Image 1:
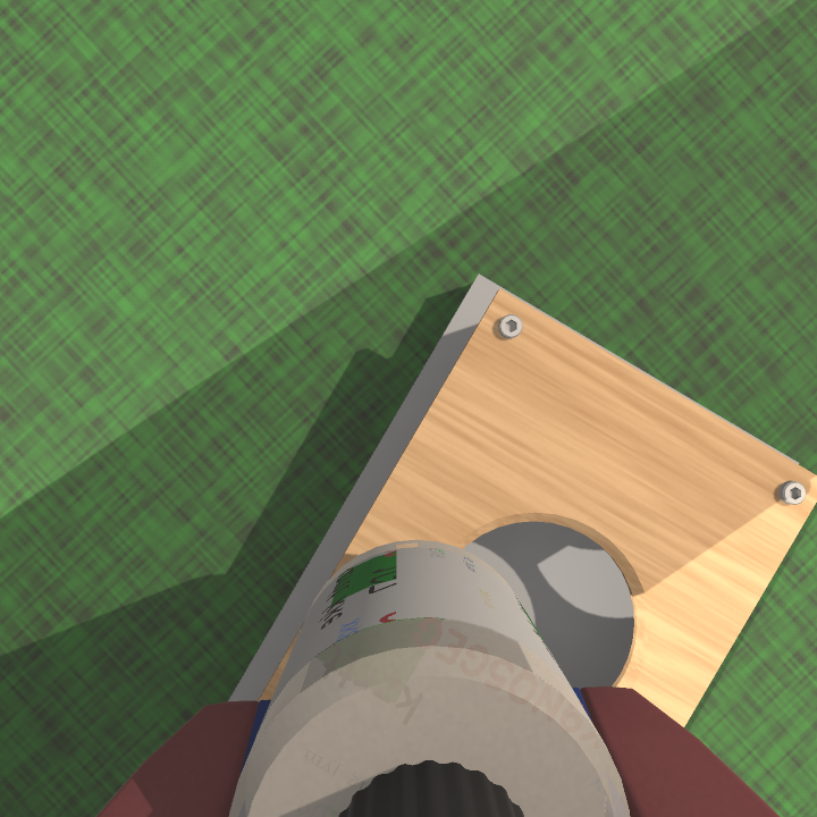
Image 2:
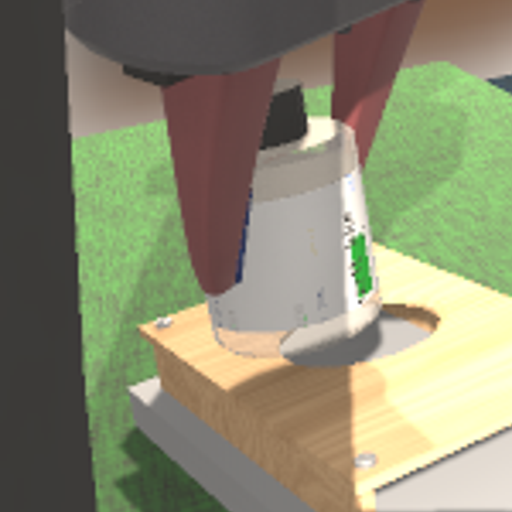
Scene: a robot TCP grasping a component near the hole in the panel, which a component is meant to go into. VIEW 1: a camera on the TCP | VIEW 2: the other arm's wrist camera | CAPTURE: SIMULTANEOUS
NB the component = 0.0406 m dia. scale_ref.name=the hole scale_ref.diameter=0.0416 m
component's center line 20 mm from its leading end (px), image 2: (285, 245)
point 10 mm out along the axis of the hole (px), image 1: (547, 650)
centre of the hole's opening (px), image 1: (534, 628)
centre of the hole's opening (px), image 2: (358, 327)
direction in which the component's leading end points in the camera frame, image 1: [-0.02, -0.01, 1.00]
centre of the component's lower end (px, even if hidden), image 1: (416, 651)
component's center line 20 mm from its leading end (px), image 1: (420, 714)
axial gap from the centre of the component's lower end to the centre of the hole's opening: 11.1 mm
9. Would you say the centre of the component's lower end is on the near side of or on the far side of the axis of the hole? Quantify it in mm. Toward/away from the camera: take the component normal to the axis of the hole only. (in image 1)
7.8 mm to the near side
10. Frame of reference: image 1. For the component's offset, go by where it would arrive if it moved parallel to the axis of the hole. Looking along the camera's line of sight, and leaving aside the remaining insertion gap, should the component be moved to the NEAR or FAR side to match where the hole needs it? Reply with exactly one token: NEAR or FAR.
FAR
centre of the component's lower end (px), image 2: (299, 324)
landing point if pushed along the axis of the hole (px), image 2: (307, 368)
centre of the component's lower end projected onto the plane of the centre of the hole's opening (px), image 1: (414, 626)
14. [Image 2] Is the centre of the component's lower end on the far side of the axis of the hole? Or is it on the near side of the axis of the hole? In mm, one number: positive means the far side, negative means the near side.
-19.0
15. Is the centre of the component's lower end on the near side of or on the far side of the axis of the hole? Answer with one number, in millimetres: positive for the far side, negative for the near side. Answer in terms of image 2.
-19.0
